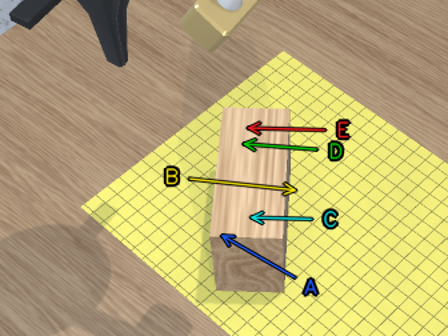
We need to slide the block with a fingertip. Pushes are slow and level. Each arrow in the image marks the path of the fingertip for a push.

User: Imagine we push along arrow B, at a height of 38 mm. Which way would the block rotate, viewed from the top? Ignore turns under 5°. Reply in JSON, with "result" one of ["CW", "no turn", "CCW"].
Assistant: {"result": "CW"}
